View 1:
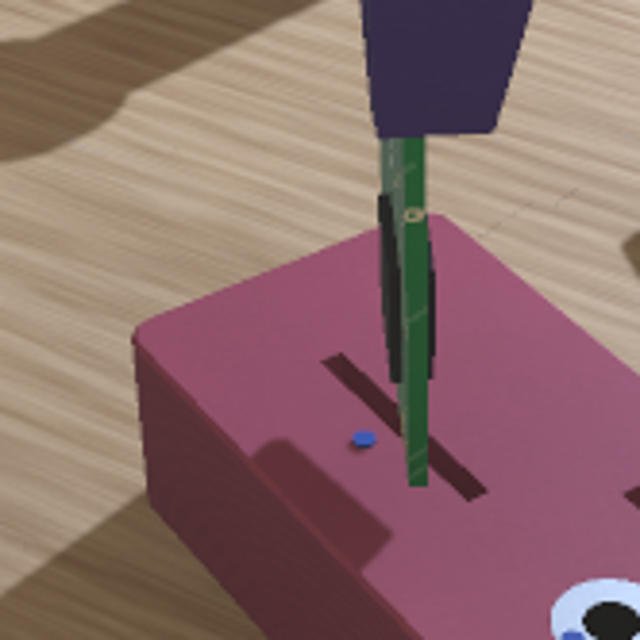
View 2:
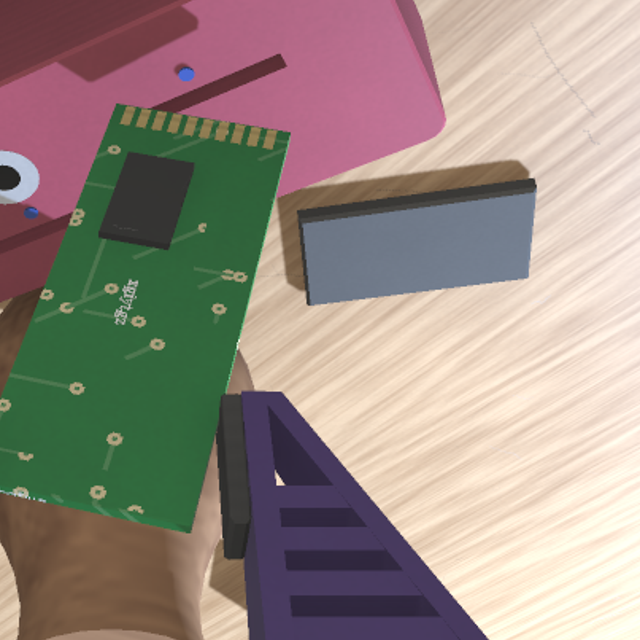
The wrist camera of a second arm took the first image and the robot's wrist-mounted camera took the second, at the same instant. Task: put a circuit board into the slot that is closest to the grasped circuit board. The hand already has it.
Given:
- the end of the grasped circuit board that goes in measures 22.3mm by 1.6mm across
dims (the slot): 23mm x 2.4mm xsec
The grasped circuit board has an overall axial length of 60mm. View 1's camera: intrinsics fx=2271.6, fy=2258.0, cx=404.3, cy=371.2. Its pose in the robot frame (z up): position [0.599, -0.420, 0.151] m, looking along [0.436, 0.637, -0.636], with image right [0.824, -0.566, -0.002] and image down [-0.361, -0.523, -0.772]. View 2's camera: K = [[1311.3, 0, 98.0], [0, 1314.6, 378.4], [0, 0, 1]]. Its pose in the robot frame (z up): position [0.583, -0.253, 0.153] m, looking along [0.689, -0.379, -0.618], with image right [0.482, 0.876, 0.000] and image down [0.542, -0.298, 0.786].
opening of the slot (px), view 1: (402, 424)
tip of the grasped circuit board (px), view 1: (404, 381)
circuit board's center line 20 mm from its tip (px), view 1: (402, 236)
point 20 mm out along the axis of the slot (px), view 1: (401, 241)
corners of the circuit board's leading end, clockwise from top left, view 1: (383, 282), (401, 281), (427, 487), (408, 488)
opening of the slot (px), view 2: (200, 95)
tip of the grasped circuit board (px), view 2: (202, 121)
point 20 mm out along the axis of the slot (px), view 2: (208, 205)
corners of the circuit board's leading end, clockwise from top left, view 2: (116, 102), (291, 131), (289, 141), (116, 112)
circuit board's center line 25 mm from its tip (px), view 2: (158, 257)
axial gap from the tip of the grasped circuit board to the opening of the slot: 4.8 mm
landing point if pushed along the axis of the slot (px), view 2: (200, 96)
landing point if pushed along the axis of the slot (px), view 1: (405, 423)
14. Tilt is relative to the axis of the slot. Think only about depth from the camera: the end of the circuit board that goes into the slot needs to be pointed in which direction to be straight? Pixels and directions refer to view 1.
Toward the camera
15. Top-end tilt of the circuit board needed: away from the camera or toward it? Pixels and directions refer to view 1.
The top end needs tilting 15° away from the camera.
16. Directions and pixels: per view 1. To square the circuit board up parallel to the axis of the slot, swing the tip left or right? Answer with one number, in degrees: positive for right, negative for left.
0
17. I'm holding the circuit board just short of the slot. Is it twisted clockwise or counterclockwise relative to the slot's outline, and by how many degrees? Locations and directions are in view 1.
Clockwise, 29 degrees.
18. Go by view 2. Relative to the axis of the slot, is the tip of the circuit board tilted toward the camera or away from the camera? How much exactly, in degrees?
away, 4°
